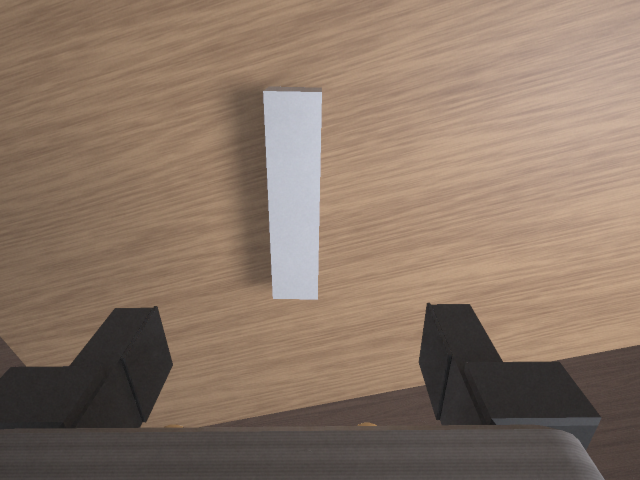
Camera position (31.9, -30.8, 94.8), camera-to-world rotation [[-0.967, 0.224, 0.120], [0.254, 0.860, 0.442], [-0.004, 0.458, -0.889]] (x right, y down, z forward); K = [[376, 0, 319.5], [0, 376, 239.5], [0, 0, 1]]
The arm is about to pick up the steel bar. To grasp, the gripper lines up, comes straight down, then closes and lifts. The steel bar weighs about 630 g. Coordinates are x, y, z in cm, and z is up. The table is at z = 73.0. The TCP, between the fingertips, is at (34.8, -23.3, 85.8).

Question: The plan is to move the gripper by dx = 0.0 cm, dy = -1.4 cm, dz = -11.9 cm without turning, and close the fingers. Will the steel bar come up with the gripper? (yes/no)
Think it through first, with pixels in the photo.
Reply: Open fingertips: (231, 176) and (369, 174)
Their height above the table: 0.9 cm
Way in: clear.
The fingers overlap it by 1.4 cm from their tips.
Width at the pads: 2.9 cm
Once gripped, the pads press on it head-on.
Weight: about 630 g
Center of mass: (295, 201), 1.5 cm horizontally from the middle of where it's gripped
The pads can hold that.
Answer: yes
